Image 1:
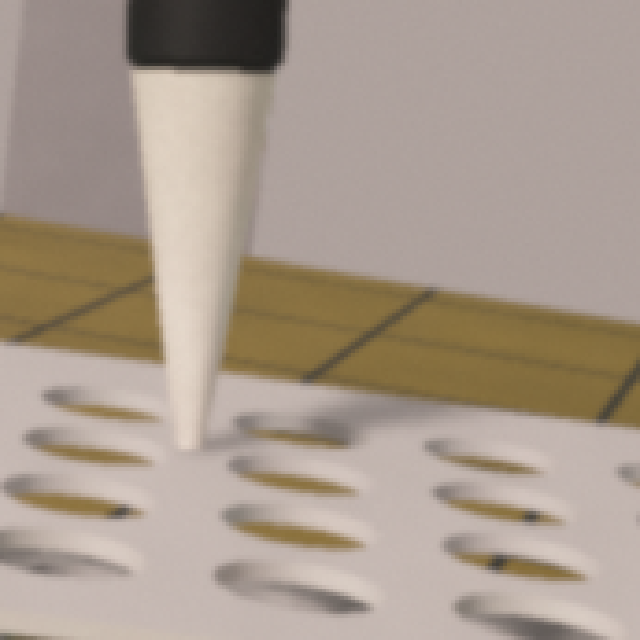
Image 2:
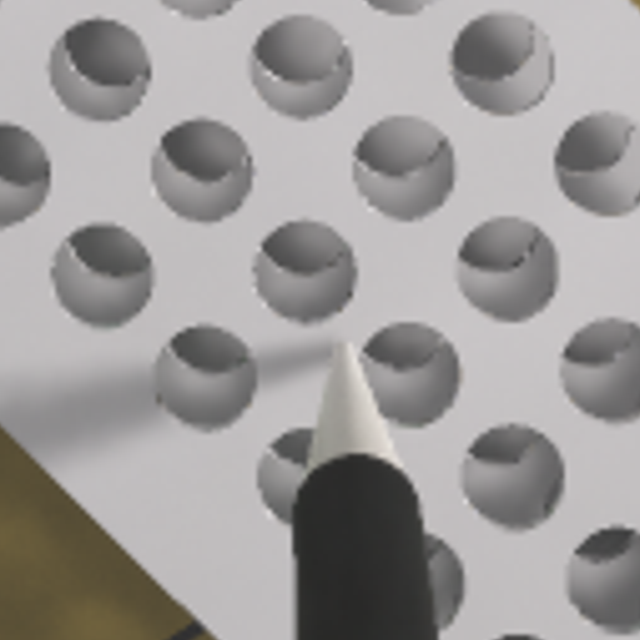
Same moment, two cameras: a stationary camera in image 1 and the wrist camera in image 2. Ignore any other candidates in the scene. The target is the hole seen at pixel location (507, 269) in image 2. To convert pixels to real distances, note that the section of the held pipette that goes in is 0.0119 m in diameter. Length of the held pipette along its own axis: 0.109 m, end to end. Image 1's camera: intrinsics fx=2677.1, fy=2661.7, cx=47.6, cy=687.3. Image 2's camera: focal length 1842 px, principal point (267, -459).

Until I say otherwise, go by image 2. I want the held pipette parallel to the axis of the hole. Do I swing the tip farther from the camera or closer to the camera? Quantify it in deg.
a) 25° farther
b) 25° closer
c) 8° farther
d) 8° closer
c
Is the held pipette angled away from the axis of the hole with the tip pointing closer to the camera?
yes
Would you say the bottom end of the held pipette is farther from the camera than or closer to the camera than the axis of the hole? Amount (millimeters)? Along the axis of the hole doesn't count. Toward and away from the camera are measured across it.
farther, 5 mm
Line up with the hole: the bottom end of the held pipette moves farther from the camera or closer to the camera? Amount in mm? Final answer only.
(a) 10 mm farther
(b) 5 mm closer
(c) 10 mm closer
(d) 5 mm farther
b
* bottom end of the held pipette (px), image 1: (189, 446)
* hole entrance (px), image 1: (79, 495)
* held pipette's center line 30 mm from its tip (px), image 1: (204, 85)
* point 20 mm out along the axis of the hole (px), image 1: (112, 240)
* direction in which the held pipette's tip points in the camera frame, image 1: [-0.03, 0.97, 0.22]
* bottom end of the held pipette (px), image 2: (343, 350)
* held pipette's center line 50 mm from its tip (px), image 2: (366, 634)
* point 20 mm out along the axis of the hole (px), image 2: (531, 332)
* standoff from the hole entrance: 0 mm
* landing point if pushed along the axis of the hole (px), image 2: (342, 349)
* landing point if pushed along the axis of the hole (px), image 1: (189, 450)
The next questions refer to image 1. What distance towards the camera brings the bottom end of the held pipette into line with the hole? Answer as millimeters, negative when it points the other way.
20
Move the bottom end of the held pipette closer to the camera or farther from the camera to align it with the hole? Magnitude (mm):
closer, 20 mm
